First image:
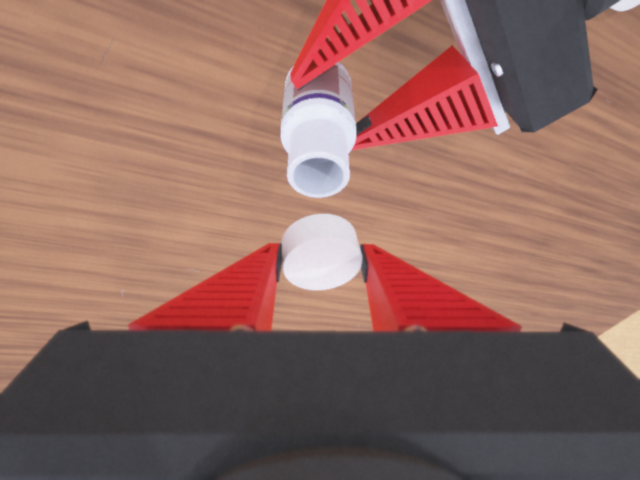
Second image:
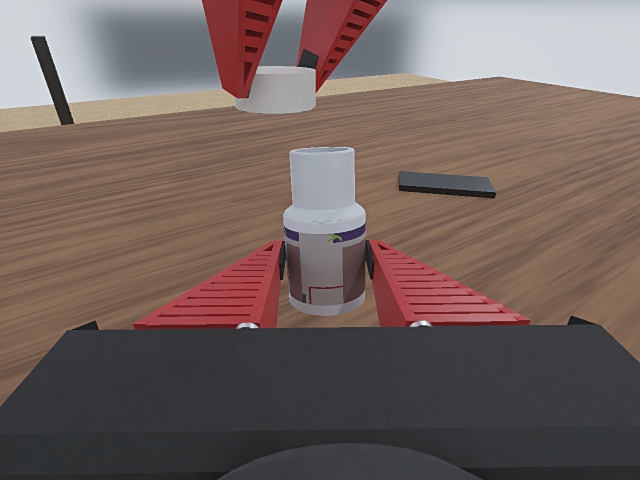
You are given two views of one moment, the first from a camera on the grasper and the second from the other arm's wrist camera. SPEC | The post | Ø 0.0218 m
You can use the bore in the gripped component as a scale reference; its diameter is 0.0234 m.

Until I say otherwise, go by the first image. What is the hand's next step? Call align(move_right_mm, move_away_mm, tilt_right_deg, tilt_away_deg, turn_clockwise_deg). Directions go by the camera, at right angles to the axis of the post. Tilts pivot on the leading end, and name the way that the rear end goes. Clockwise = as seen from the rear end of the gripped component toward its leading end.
align(-0.2, -18.7, -7, 8, 0)
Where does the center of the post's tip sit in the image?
x=318, y=177
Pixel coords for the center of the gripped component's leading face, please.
x=318, y=241
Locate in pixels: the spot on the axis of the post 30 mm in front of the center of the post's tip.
x=318, y=247
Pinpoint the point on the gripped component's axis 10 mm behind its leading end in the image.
x=322, y=262
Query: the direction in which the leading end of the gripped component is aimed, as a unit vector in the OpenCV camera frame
[-0.13, -0.71, 0.69]
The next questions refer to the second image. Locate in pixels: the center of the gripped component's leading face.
x=275, y=106
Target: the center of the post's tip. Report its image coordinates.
x=321, y=149
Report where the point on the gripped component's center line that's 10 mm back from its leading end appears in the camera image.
x=274, y=75
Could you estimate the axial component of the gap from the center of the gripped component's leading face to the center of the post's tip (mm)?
14.4 mm
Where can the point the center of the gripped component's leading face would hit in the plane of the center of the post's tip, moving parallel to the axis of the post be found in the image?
x=278, y=148
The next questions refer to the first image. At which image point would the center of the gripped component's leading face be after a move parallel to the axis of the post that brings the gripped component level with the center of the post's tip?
x=318, y=211
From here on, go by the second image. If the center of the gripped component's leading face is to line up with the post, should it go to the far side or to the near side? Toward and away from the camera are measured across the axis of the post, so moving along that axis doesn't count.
near side
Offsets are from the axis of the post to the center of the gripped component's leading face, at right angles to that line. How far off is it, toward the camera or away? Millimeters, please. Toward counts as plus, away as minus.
-11.4 mm
